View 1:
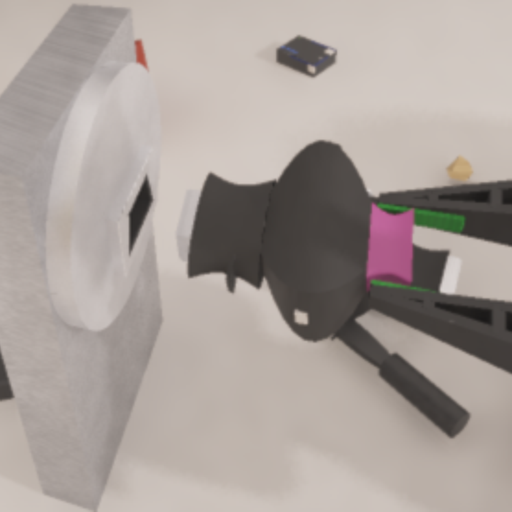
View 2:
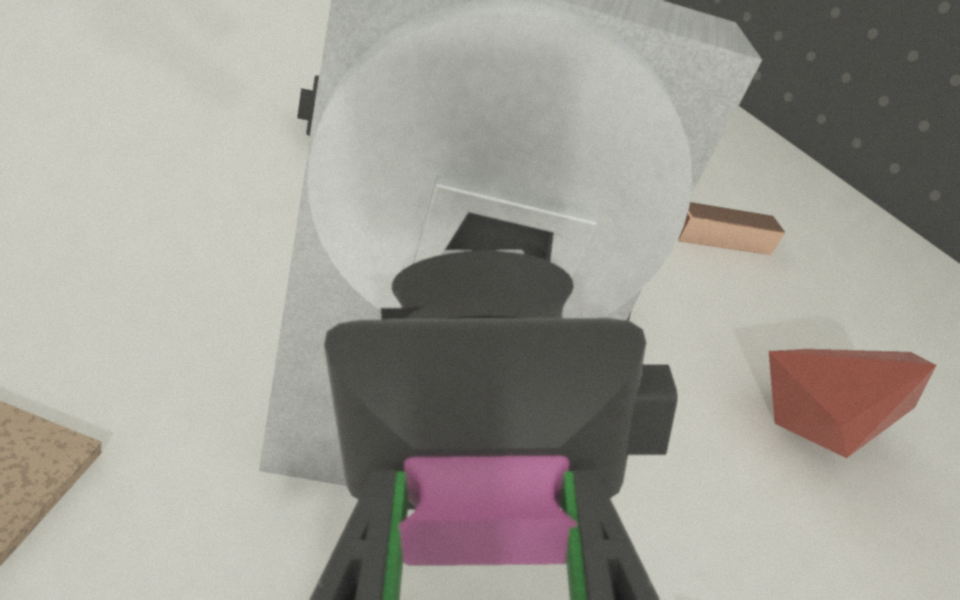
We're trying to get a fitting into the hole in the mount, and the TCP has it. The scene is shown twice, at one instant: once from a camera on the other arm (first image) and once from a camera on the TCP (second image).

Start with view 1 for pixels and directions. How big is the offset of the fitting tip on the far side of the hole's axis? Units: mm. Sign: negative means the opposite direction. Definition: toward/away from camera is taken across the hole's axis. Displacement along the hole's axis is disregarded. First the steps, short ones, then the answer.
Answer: View 1: leading end at x=183, y=220, hole at x=140, y=210
View 2: leading end at x=482, y=272, hole at x=501, y=249
Let g be the gap along the axis, d the offset away from view 1's camera, and s the offset downward in view 1
s ≈ 1.0 mm
In view 1 it looks 16.3 mm out along the axis: 0.96 g + 0.27 d = 16.3
In view 2 it looks 5.2 mm out along the axis: 0.58 g + 0.73 d + 0.36 s = 5.2
Solving: g = 19.5 mm, d = -8.8 mm
Final answer: -8.8
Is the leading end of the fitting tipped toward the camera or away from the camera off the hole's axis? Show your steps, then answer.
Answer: If it were straight, the fitting would be seen about 78° from end-on
It's seen about 76° from end-on
Its rear end leans 78 - 76 = 2° toward the camera, so its leading end points away from the camera
Final answer: Away
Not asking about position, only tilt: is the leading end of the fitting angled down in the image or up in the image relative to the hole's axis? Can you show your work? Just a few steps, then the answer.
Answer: Leading end at x=183, y=220
50 mm back along its center line: x=327, y=240
If it were straight, that would be at x=326, y=245
The difference has a component of 4.9 px up in the image
At about 3.0 px/mm, that's 4.9 / 3.0 = 1.6 mm
Its rear end leans asin(1.6 / 50) = 2° that way, so its leading end points down in the image
Final answer: Down
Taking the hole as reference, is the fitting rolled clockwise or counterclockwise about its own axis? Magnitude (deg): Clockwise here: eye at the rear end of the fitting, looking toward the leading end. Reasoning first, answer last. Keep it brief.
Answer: Across its leading end, its midline runs from x=176, y=249 to x=190, y=193
Matched to the hole, that would run from x=175, y=244 to x=191, y=198
So it's rolled about 16° counterclockwise
Final answer: Counterclockwise, 16°
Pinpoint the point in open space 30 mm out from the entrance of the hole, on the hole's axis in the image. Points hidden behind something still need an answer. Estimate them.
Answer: x=217, y=223
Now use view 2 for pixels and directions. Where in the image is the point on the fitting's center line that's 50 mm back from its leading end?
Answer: x=485, y=423
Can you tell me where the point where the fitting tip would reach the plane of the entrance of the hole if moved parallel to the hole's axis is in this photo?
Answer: x=482, y=226
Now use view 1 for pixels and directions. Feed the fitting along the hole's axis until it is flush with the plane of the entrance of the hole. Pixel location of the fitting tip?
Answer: x=133, y=211
